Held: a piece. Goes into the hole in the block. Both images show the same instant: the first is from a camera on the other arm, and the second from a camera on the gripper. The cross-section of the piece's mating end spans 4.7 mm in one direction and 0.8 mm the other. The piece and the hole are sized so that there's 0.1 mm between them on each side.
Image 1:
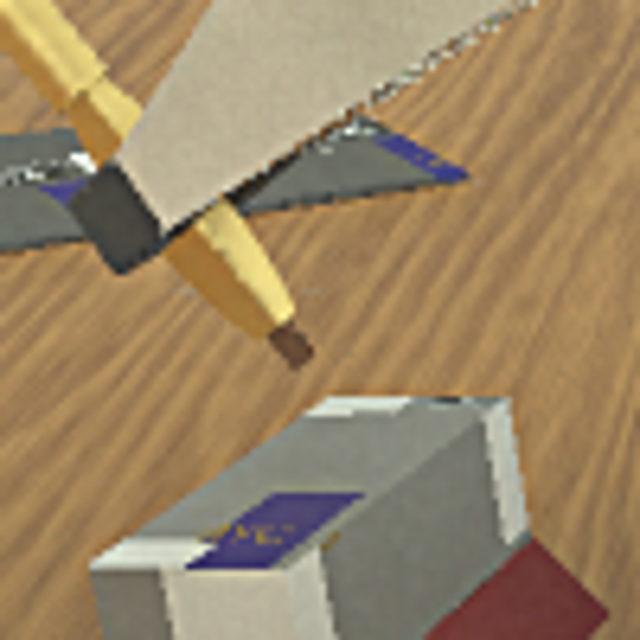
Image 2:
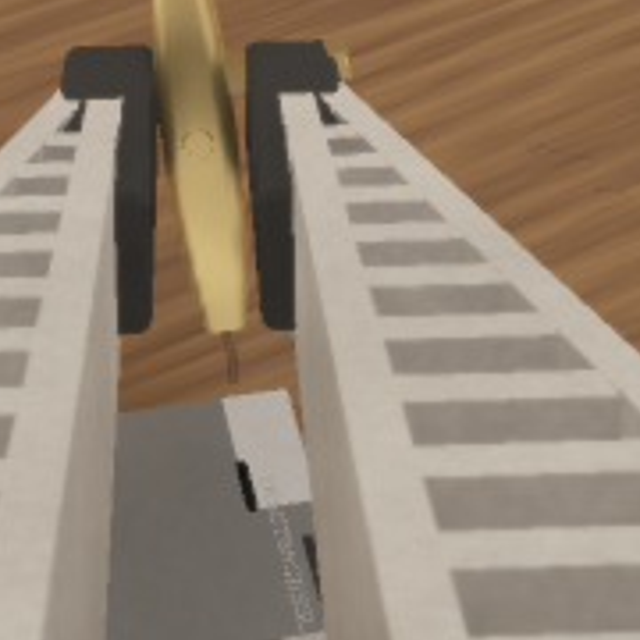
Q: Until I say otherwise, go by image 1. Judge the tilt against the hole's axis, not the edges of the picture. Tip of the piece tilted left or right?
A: Right
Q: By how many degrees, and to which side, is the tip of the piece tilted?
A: 29° to the right
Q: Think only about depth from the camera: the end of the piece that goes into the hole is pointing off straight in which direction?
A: Toward the camera
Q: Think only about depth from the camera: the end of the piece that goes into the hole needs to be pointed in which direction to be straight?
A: Away from the camera
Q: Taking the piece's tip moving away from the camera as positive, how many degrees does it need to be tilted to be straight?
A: 12°
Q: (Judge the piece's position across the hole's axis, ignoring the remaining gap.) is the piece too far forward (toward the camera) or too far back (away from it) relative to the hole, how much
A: too far back, 4 mm
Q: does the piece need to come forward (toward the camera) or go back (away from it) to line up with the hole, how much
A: forward, 4 mm
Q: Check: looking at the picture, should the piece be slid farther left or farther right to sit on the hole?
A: Farther right
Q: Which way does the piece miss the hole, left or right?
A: left
